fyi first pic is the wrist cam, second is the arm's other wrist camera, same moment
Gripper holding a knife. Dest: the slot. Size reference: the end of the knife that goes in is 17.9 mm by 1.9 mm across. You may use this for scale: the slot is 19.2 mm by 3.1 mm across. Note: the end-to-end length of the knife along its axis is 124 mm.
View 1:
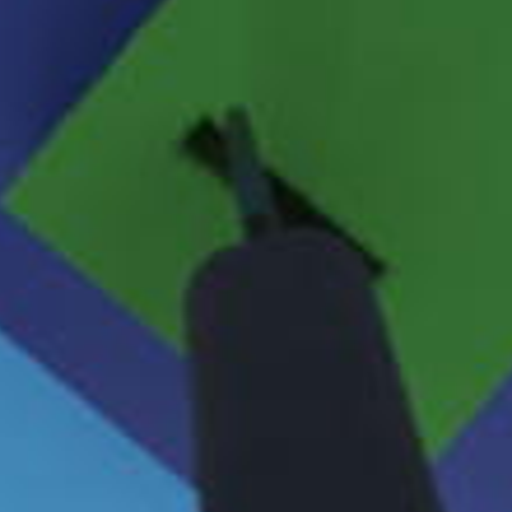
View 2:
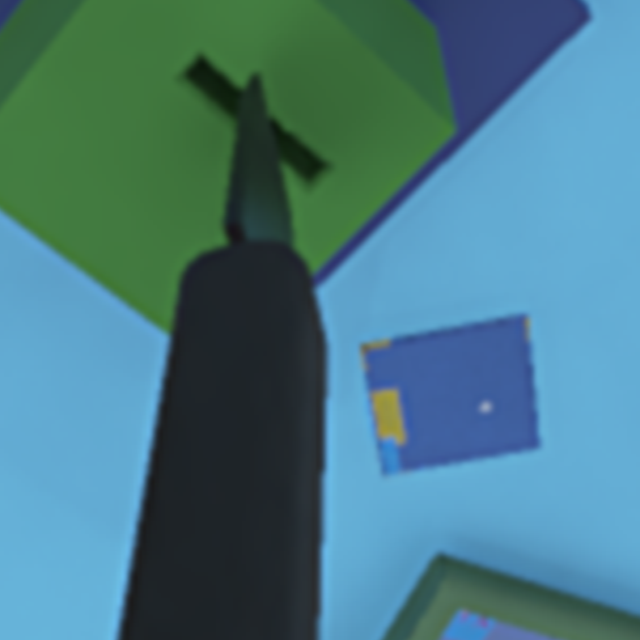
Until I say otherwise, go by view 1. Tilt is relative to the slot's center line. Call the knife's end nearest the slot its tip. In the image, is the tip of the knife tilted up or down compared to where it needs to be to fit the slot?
up
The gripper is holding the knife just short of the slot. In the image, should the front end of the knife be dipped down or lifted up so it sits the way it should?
down
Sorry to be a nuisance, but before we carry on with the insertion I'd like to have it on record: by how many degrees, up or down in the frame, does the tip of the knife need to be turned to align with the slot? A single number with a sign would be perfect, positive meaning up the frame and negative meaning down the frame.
-5.4°
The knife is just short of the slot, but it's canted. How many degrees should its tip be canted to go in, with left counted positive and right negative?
-3.7°
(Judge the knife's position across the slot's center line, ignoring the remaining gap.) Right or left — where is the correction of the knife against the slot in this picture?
Right
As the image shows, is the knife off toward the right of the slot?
No
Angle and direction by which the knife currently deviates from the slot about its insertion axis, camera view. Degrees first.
34.6° clockwise
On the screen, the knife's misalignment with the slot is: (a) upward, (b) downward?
(a) upward
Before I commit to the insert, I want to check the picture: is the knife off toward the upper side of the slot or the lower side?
It's off toward the upper side in the picture.
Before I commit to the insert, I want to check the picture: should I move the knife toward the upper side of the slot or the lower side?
Move it toward the lower side in the picture.
